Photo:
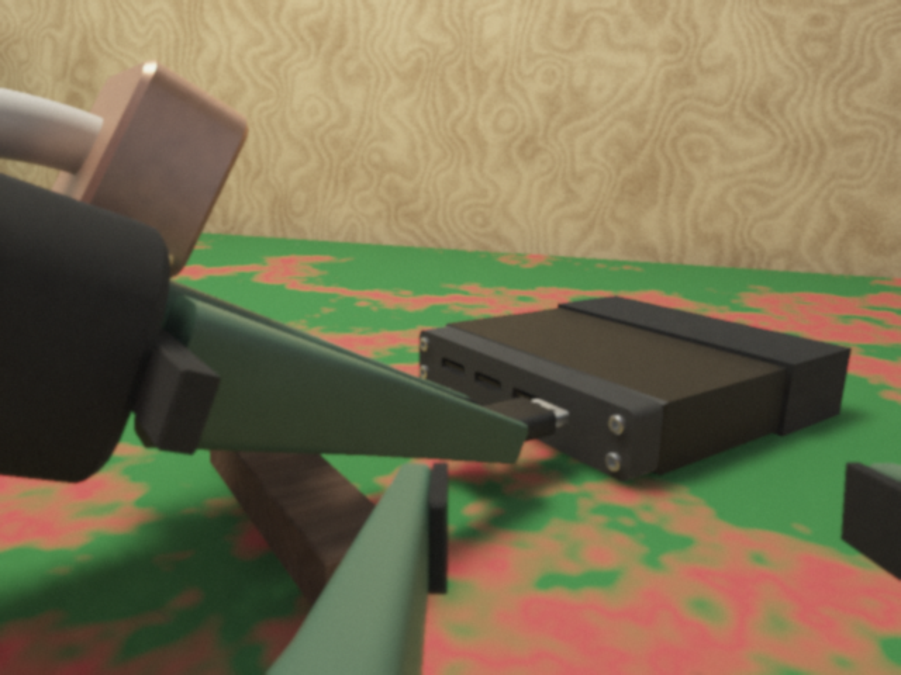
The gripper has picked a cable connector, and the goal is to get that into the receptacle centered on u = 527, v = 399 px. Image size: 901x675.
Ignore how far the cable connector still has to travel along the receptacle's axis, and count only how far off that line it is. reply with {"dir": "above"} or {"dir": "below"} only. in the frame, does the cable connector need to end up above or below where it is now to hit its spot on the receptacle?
{"dir": "above"}
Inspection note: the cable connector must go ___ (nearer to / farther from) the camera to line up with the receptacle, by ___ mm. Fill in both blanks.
Farther from, 17.0 mm
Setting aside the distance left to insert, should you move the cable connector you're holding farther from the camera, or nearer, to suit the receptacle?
Farther
